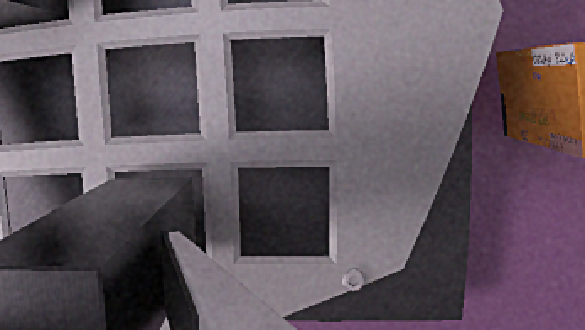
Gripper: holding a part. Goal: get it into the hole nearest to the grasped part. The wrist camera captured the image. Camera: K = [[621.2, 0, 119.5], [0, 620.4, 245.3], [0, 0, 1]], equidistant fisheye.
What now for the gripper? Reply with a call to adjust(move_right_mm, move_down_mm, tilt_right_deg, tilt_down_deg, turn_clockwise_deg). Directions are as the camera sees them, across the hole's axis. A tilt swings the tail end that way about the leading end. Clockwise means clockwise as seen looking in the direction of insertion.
adjust(0.5, 0.1, 0, 0, 0)
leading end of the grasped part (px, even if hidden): (153, 219)
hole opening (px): (159, 215)
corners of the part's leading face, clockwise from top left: (111, 181), (190, 178), (194, 258), (117, 258)
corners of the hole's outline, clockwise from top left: (113, 172), (201, 169), (205, 258), (119, 258)
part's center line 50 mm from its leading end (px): (102, 270)
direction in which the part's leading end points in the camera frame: [0.26, -0.25, 0.93]
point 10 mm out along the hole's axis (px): (152, 222)
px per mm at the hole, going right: 3.3
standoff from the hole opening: 7.2 mm
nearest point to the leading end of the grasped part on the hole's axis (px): (154, 220)
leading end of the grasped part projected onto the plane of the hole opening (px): (158, 214)
